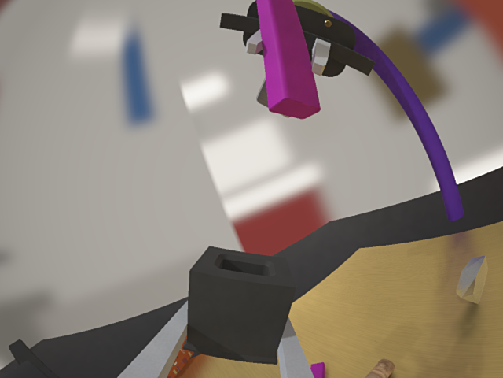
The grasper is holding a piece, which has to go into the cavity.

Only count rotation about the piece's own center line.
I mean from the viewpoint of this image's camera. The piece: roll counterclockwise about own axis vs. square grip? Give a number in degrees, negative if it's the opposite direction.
-28
